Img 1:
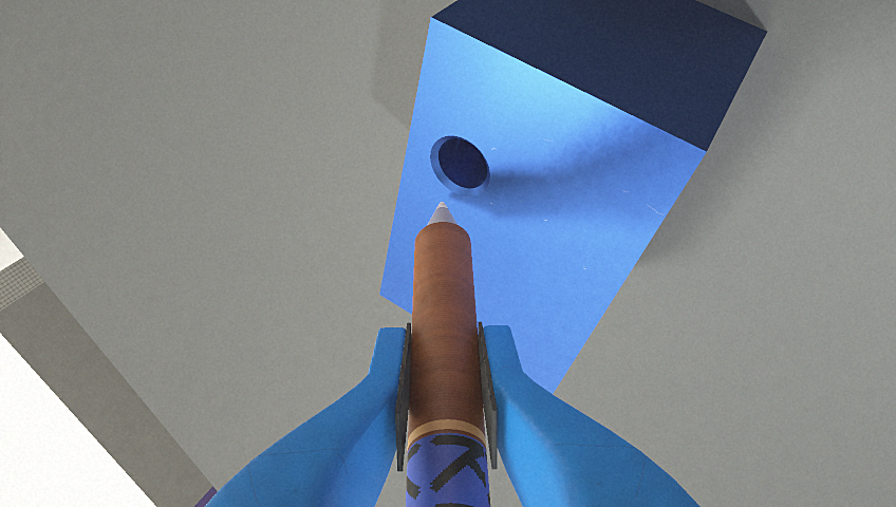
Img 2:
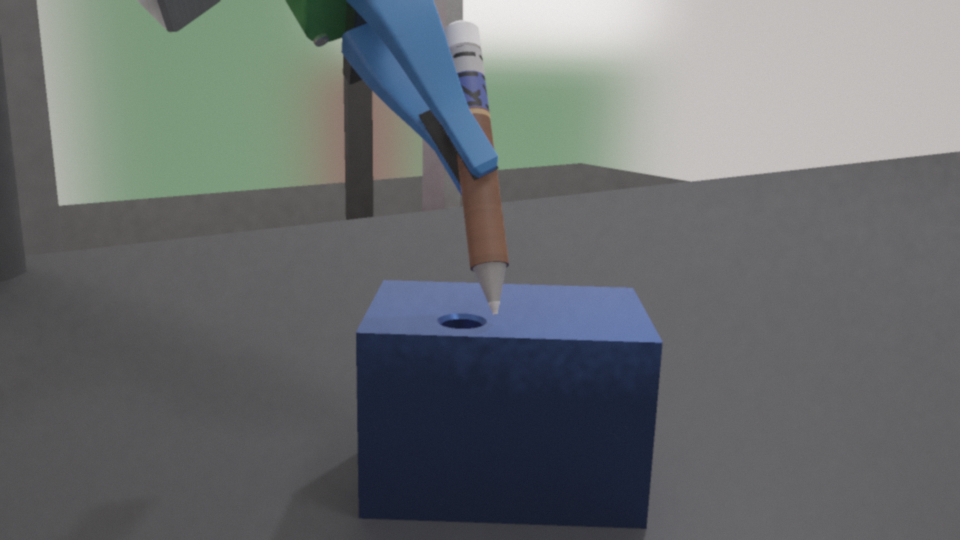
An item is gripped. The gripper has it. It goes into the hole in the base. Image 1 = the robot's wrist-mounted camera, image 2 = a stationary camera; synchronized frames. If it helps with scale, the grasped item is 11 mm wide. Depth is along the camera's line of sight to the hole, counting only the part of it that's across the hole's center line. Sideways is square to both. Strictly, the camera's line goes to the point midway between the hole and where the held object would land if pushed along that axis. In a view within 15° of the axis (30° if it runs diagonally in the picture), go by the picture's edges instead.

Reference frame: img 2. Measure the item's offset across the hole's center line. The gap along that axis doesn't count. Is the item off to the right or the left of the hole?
It's off to the right.

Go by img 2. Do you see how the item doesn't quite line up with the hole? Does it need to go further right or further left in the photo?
It needs to go further left.

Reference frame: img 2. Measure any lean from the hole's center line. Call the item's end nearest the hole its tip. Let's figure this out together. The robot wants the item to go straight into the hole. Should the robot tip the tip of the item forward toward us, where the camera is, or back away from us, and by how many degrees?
Back away from us, 30 degrees.

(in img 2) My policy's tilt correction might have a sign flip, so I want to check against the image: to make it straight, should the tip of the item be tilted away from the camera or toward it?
The tip should be tilted away from the camera.

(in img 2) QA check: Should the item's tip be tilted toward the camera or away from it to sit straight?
The tip should be tilted 30° away from the camera.

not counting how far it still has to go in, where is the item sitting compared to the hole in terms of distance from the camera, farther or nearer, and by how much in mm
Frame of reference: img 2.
nearer, 0.9 mm

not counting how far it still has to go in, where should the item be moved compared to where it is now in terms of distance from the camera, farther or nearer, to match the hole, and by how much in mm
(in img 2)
farther, 0.9 mm

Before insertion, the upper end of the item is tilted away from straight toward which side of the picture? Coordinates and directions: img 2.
Left

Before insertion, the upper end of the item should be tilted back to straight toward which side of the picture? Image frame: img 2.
Right
